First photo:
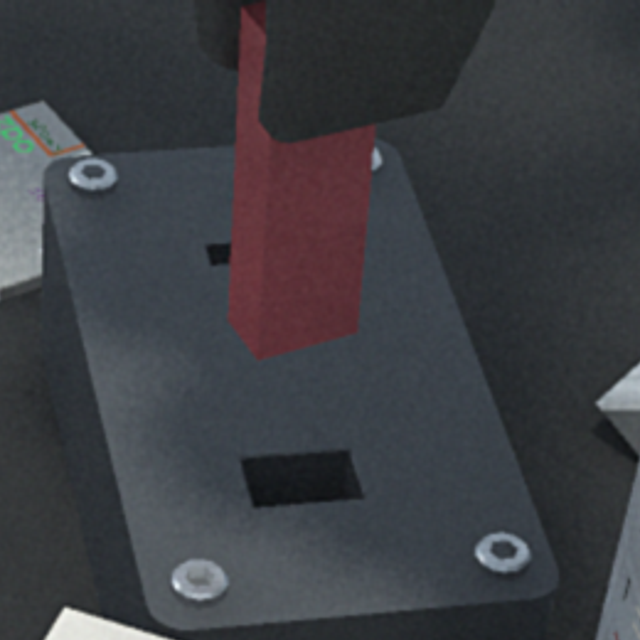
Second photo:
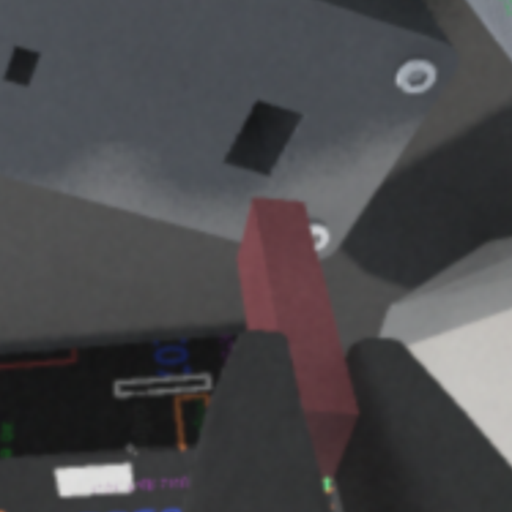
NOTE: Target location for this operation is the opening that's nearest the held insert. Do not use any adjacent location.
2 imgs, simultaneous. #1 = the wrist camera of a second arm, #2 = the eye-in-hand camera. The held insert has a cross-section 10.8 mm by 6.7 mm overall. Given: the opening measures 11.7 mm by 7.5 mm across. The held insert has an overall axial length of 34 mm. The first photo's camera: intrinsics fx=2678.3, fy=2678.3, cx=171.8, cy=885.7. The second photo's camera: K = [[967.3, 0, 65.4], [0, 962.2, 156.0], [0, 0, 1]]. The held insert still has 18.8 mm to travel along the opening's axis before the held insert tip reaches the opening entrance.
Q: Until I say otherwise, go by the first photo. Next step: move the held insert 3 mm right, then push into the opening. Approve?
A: Not yet. Twist the held insert 15° clockwise, as seen from its rear end. Then make that move, and push it straight in.

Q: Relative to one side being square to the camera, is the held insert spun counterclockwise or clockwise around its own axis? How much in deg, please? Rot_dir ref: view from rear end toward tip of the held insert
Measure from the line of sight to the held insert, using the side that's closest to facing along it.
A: Counterclockwise, 29°
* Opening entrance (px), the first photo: (302, 477)
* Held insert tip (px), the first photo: (292, 326)
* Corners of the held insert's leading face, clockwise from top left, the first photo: (227, 320), (326, 294), (357, 332), (257, 360)
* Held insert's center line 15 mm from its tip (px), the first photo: (301, 197)
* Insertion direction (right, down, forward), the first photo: [-0.05, 0.63, 0.77]
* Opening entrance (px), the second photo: (263, 139)
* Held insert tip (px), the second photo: (269, 230)
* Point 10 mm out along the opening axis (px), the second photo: (274, 179)
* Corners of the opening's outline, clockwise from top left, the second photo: (257, 100), (304, 115), (268, 176), (223, 162)
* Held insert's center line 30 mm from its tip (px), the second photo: (306, 412)
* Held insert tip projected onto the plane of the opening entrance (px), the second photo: (248, 150)
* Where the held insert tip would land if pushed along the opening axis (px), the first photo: (276, 471)

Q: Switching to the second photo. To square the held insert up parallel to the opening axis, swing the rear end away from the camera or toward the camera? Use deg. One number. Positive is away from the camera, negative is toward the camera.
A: 0
